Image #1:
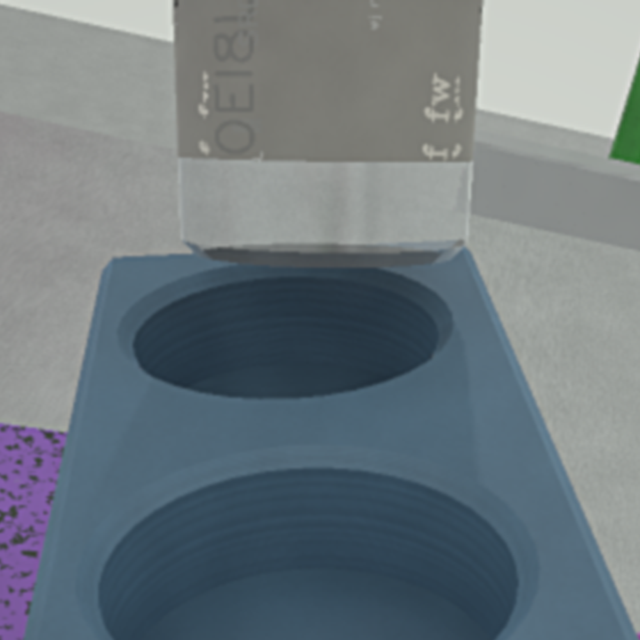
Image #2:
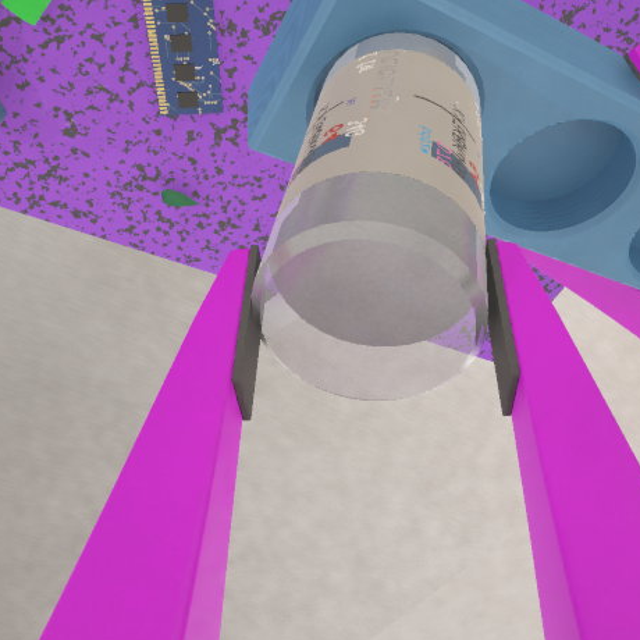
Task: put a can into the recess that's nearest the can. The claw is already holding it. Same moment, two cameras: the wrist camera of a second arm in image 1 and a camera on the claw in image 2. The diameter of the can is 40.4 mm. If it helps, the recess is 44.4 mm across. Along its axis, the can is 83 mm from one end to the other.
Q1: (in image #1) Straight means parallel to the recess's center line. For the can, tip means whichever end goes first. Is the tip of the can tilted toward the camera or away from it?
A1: toward
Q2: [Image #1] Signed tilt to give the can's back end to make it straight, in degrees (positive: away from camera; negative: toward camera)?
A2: -15°
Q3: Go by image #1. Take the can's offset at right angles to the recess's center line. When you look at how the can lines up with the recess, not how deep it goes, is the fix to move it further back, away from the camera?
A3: No
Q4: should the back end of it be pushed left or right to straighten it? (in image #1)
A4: left
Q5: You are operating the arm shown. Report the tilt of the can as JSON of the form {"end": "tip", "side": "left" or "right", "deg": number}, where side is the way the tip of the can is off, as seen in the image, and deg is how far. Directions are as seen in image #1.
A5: {"end": "tip", "side": "left", "deg": 3}
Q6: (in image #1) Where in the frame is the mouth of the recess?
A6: [285, 321]
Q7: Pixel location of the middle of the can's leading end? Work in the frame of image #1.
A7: [323, 254]
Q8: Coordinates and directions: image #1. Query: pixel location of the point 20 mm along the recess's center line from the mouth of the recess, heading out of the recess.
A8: [278, 177]
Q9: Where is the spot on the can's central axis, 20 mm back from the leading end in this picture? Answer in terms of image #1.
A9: [326, 97]
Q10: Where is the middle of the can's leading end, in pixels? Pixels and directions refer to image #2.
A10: [399, 109]
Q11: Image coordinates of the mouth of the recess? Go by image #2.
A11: [395, 113]
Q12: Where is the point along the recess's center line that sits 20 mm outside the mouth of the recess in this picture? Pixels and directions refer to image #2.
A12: [405, 161]
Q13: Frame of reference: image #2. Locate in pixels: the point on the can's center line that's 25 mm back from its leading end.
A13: [392, 157]
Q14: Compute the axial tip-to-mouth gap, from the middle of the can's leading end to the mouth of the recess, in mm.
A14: 8.1
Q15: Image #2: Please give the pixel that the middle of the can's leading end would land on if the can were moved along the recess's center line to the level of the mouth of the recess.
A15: [395, 90]
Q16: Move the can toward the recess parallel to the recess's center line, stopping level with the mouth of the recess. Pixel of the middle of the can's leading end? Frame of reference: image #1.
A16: [325, 309]
